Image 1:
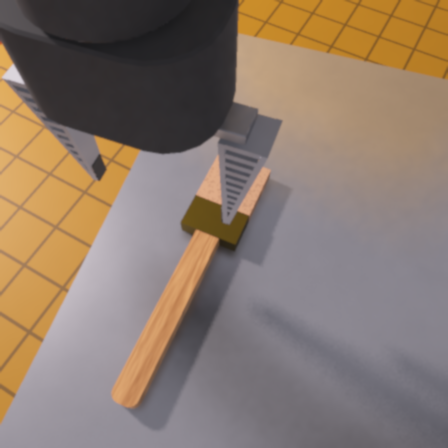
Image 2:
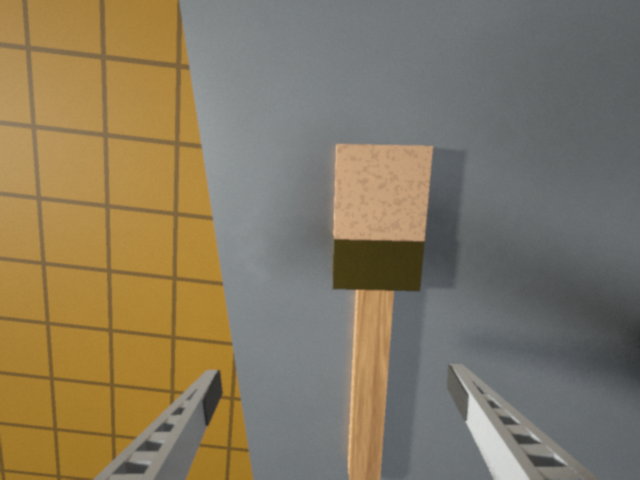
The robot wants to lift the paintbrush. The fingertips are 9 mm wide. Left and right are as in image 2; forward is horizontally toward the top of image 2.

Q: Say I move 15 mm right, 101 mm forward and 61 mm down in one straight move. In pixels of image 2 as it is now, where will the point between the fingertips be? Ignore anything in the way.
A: [364, 101]

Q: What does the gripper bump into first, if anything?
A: Nothing

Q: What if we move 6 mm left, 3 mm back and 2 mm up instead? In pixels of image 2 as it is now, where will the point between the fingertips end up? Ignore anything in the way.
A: [317, 389]

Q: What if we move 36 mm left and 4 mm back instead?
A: [232, 386]
